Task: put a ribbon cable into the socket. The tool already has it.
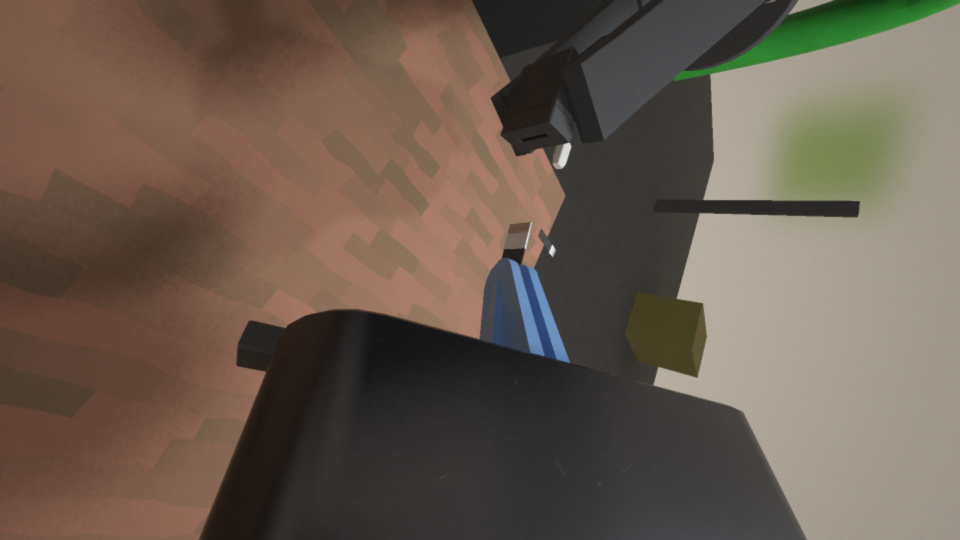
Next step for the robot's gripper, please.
Swing the ribbon cable's back end 3° left and 9° away from the camera, pivoting on its tip. Roll it 4° counterclockwise, as seen from its back end. Shift the ribbon cable 0.004 m left and 0.029 m toward the camera. Then push it straight in.
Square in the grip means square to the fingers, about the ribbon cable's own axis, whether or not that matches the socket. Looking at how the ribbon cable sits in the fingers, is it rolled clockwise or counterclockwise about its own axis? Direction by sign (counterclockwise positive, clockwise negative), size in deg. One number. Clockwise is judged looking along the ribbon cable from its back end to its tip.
-24
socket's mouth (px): (533, 138)
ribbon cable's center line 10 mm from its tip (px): (514, 249)
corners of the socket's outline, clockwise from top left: (519, 140), (545, 134), (548, 136), (521, 142)
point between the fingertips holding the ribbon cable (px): (507, 268)
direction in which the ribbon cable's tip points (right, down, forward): [0.26, -0.92, 0.29]
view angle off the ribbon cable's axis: 65°
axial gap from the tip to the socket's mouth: 0.016 m
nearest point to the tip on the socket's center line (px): (516, 190)
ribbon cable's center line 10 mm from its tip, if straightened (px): (512, 249)
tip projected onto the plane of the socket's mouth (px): (533, 182)
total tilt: 10°
